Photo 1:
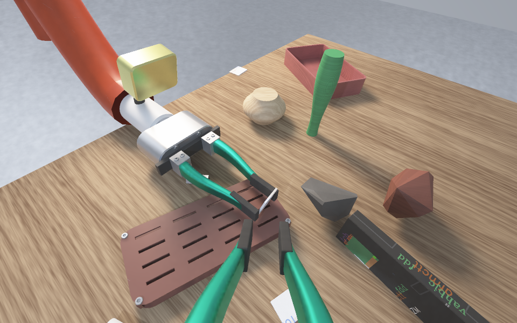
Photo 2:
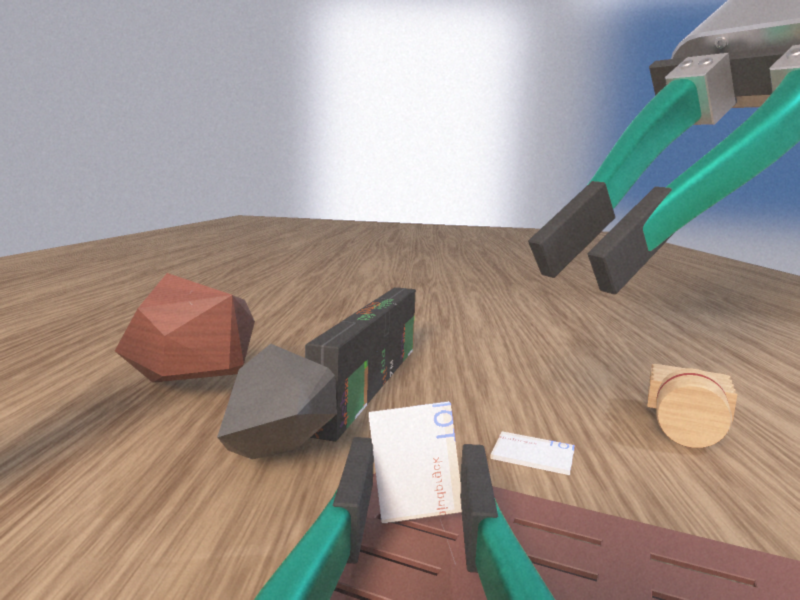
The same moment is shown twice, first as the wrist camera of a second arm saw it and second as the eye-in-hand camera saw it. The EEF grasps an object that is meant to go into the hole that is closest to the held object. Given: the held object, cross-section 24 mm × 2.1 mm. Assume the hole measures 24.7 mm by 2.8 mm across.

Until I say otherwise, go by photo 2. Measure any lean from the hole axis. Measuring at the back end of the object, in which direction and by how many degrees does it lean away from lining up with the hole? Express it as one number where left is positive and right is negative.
+10°

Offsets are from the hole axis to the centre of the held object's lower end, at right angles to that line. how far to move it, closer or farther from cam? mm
closer, 1.7 mm

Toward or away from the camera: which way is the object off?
Away from the camera

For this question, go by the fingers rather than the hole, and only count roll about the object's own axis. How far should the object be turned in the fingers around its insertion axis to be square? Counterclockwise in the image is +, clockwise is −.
-6°

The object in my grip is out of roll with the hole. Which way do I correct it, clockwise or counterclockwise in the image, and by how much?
Clockwise, by 26°.

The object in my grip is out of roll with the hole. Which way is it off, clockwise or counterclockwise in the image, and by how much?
Counterclockwise, by 26°.

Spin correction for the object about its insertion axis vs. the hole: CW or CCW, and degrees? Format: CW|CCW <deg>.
CW 26

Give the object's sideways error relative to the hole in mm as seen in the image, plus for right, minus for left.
+1.9 mm

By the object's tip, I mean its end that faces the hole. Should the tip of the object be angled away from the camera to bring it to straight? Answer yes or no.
yes

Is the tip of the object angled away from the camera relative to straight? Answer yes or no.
no

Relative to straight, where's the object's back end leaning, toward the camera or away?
It's leaning away from the camera.
